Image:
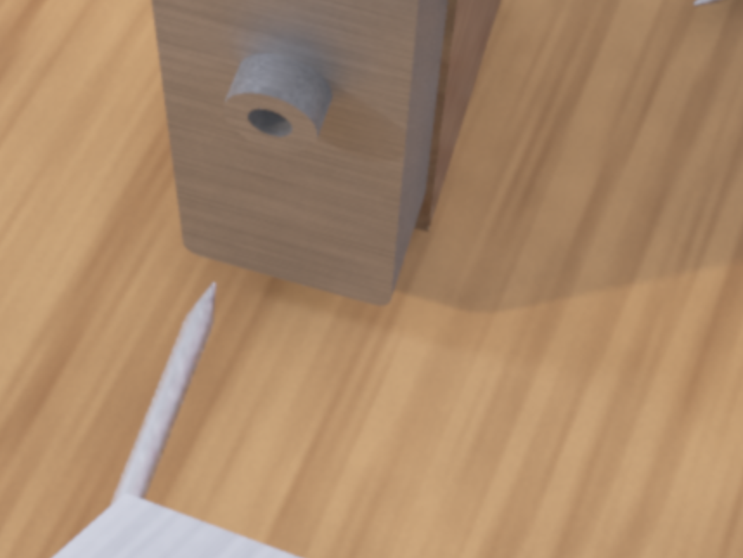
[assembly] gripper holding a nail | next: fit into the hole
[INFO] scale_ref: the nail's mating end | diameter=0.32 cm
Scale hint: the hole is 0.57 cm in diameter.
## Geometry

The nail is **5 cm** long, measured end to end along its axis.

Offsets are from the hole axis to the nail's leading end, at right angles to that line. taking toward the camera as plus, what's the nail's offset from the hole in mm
+1 mm
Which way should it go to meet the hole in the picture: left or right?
Left
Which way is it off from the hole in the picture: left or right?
Right
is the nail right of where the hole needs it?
yes
